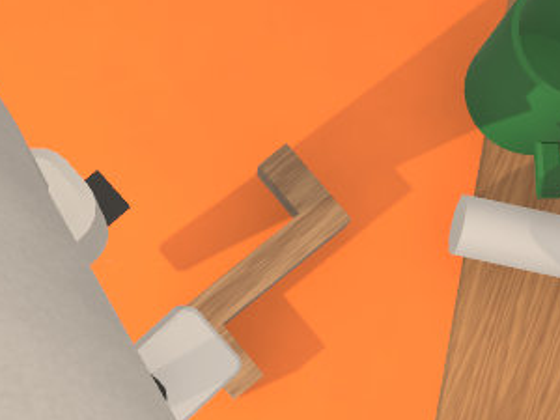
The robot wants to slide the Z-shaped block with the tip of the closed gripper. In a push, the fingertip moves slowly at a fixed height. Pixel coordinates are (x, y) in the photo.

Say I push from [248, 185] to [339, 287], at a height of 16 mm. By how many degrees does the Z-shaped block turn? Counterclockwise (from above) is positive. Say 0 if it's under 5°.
-40
